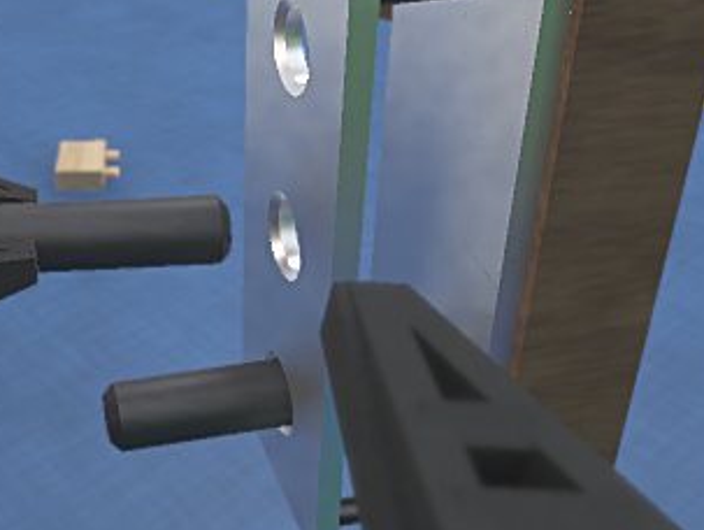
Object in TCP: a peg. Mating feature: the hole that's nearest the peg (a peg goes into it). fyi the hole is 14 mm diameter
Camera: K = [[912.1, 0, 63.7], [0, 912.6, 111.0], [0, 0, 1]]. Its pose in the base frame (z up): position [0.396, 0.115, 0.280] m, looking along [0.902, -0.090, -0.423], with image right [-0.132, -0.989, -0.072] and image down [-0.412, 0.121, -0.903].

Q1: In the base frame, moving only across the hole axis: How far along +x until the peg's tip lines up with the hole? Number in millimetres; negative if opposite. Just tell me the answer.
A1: -7.1
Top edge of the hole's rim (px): (277, 199)
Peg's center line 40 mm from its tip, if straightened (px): (26, 256)
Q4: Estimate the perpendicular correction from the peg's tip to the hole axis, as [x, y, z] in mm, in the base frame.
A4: [-7.1, 0.0, 1.5]
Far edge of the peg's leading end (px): (223, 229)
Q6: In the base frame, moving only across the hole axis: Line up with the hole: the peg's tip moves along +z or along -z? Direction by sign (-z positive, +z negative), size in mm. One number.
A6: -1.5
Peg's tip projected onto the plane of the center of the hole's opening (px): (270, 222)
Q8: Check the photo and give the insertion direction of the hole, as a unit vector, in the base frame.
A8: [0.00, -1.00, 0.00]
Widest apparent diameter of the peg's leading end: 49 px
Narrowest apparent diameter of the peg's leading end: 8 px
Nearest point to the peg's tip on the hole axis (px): (238, 241)
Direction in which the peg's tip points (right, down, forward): [1.00, -0.05, -0.01]
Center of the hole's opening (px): (283, 235)
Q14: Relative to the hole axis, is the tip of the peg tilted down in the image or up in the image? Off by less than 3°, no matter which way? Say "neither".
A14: Down
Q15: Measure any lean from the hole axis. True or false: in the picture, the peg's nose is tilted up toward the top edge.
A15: False
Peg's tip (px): (227, 228)
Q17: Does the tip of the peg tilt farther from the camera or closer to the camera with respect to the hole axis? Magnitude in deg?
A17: Closer, 5.1°
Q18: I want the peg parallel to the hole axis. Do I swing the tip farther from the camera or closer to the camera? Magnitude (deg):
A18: Farther, 5.1°
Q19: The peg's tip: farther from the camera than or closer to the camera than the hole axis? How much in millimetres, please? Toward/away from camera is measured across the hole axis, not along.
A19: Farther, 6.7 mm
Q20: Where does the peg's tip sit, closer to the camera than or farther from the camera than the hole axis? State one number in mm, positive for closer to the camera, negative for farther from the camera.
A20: -6.7
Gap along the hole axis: 8.9 mm
